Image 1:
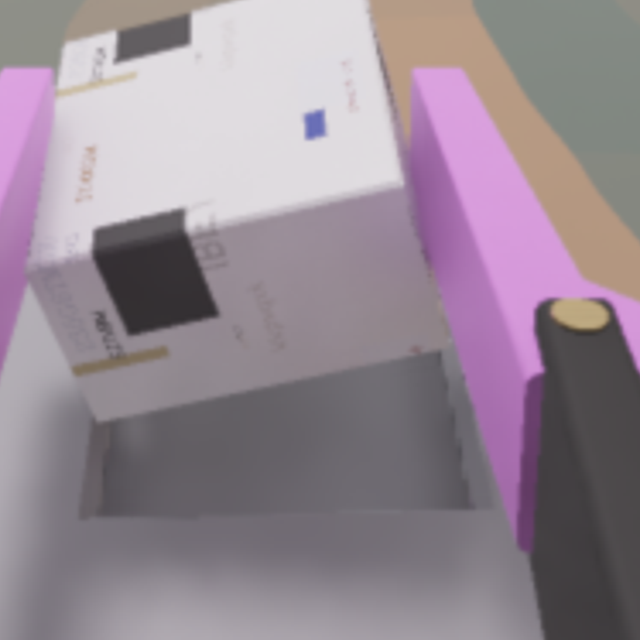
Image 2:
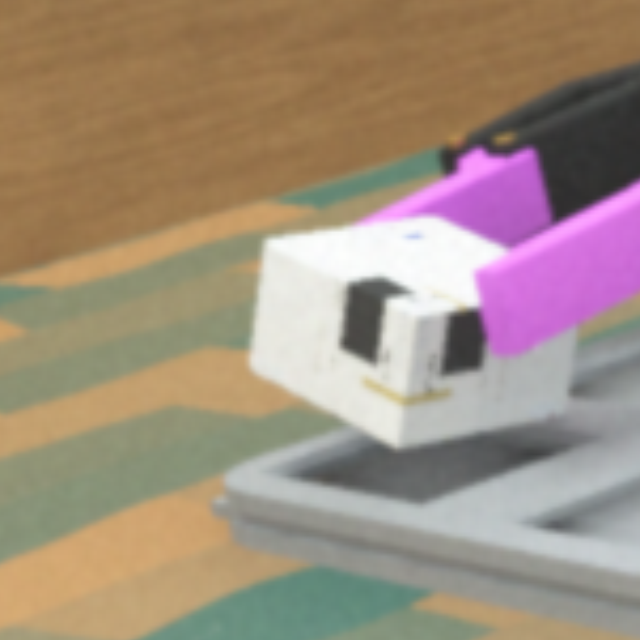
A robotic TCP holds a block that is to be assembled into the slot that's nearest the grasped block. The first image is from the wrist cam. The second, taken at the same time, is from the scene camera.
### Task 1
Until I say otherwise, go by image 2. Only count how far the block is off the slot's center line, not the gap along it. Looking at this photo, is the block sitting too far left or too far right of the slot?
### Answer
It's sitting too far left.
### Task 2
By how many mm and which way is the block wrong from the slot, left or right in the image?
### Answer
3.1 mm left
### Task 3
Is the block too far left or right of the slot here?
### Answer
left
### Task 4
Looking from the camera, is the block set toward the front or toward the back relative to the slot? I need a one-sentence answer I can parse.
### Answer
It is set toward the front.
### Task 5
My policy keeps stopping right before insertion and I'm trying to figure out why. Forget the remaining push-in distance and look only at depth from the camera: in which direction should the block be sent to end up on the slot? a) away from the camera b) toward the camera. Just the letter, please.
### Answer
a
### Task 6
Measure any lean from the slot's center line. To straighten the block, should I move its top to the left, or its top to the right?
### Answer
Top to the left
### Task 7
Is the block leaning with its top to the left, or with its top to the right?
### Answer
Top to the right
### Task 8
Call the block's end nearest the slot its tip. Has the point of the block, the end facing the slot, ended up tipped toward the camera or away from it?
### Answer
Away from it
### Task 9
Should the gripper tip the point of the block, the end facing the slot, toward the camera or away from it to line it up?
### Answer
Toward the camera
